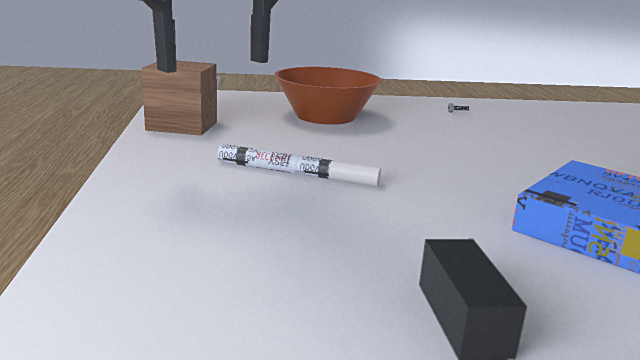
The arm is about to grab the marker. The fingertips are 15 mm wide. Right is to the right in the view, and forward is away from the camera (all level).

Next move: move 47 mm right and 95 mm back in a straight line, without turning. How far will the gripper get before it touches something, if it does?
All the way
